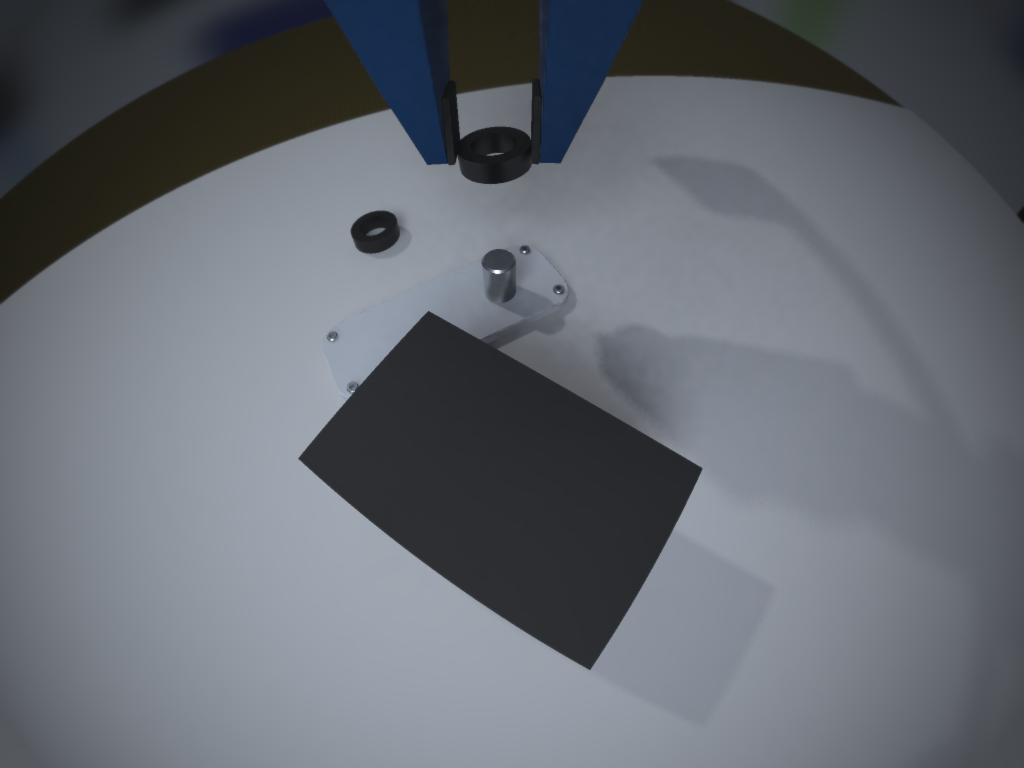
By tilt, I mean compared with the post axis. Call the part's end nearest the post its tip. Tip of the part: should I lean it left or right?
Left.

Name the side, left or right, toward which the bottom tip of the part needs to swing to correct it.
left

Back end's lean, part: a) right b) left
b

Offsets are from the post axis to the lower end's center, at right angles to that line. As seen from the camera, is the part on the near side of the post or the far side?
far
